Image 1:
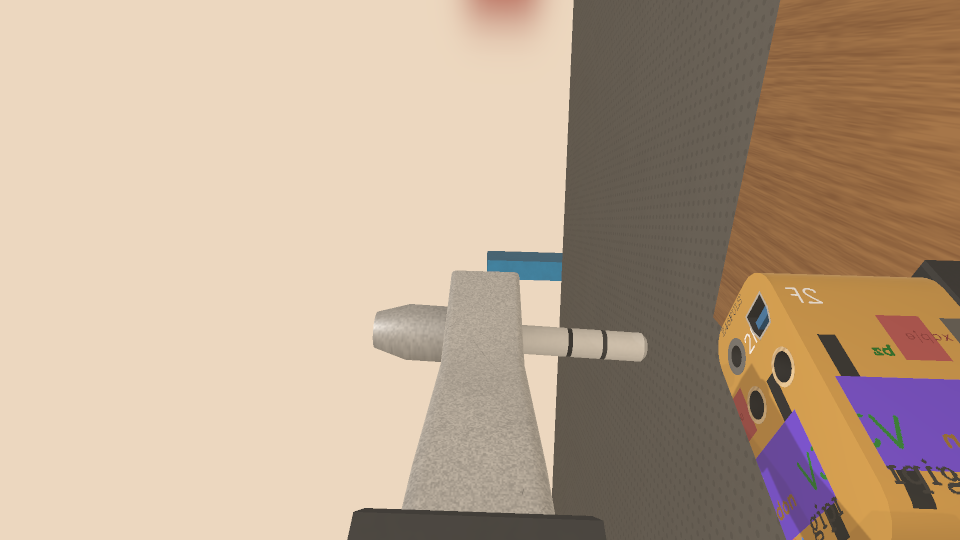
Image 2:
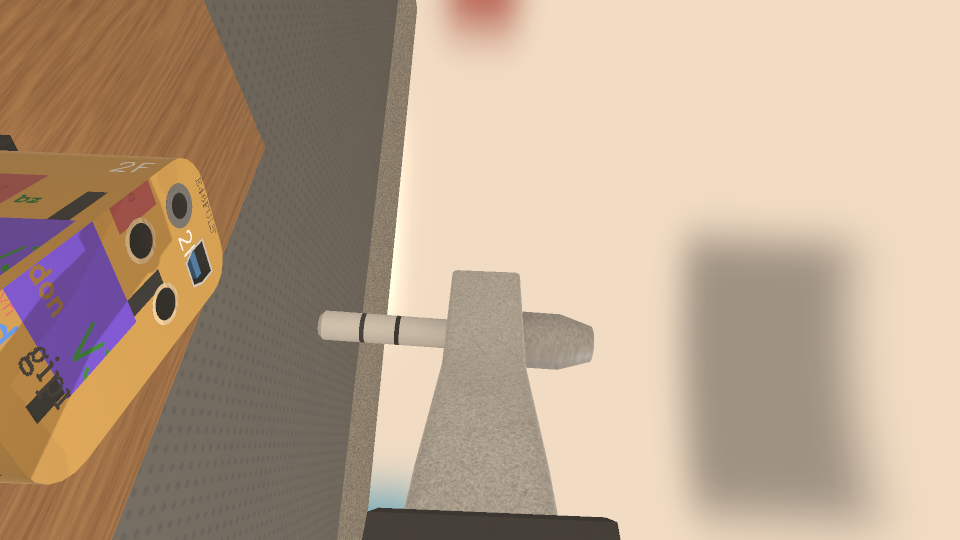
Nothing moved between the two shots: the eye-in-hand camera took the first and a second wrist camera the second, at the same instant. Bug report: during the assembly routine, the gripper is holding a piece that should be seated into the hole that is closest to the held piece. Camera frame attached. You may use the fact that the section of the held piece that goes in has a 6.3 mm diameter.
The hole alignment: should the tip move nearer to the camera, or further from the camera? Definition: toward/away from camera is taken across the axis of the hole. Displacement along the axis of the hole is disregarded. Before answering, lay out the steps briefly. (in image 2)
Image 2: tip at (320, 324), hole at (165, 303)
Image 1: tip at (644, 347), hole at (782, 366)
Let g be the gap along the axis, d the offset away from image 2's camera, and s the offset downward in image 2
s ≈ 3.1 mm
In image 2 it looks 29.4 mm out along the axis: 0.86 g + 0.52 d - 0.01 s = 29.4
In image 1 it looks -3.3 mm across the axis (down is positive): -1.0 d + 0.05 s = -3.3
Solving: g = 32.1 mm, d = 3.5 mm
Answer: nearer
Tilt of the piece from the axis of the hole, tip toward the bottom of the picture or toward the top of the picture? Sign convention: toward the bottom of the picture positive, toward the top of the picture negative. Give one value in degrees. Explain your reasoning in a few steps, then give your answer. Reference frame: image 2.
Tip at (320, 324)
50 mm back along its center line: (547, 341)
If it were straight, that would be at (548, 334)
The difference has a component of 6.9 px toward the bottom of the picture
At about 4.57 px/mm, that's 6.9 / 4.57 = 1.5 mm
Its rear end leans asin(1.5 / 50) = 2° that way, so its tip points toward the top of the picture
Answer: -2
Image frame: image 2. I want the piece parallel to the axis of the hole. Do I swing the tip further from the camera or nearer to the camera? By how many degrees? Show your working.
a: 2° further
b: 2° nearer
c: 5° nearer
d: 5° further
If it were straight, the piece would be seen about 73° from end-on
It's seen about 75° from end-on
Its rear end leans 75 - 73 = 2° further from the camera, so its tip points nearer to the camera
Answer: a
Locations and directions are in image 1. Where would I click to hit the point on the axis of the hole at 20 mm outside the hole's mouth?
(694, 363)
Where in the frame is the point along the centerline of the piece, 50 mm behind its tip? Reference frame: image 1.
(419, 332)
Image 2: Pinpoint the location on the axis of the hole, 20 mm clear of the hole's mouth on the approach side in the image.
(259, 307)
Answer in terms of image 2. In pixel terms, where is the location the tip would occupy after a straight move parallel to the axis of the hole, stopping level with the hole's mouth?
(173, 318)
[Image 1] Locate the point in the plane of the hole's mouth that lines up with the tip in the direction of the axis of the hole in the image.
(790, 352)
